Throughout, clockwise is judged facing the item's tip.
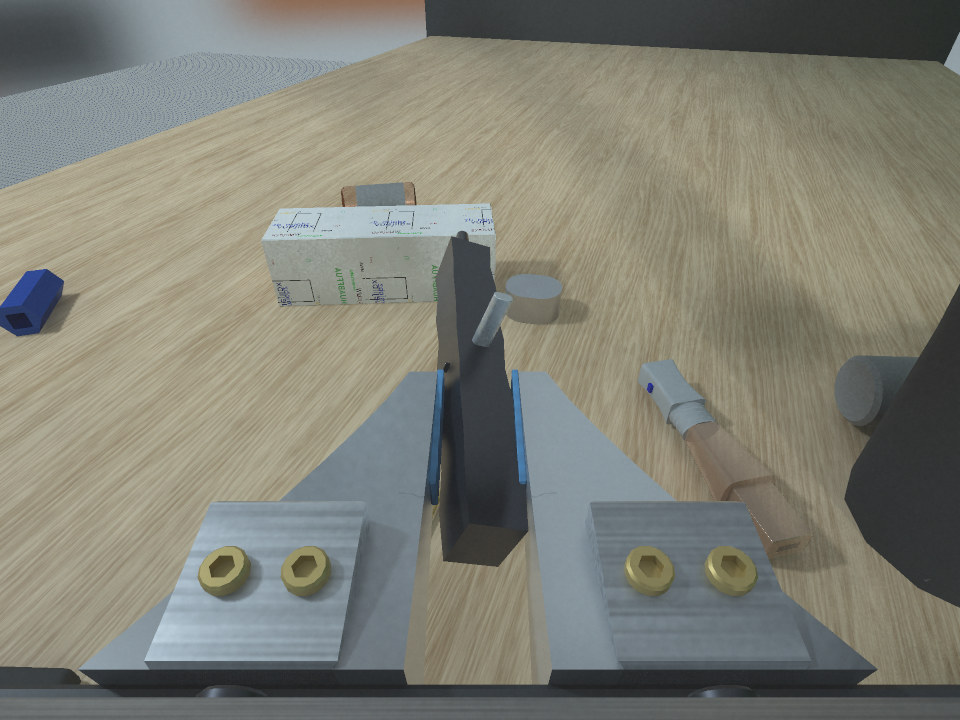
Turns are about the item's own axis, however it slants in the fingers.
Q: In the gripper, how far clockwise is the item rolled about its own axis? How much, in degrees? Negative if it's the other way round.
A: -20
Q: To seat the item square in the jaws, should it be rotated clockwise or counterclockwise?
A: Clockwise
